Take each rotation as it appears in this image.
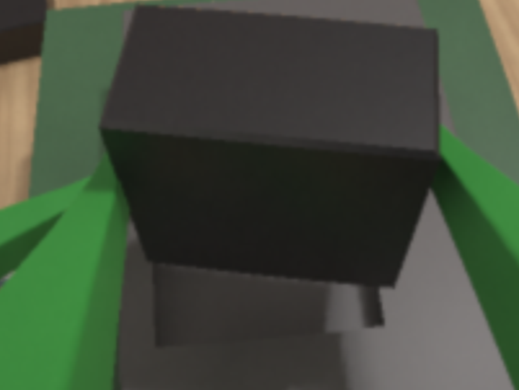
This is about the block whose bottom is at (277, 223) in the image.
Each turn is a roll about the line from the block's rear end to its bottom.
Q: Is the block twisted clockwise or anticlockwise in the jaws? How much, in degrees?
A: clockwise, 13 deg
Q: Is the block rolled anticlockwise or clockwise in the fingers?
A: clockwise
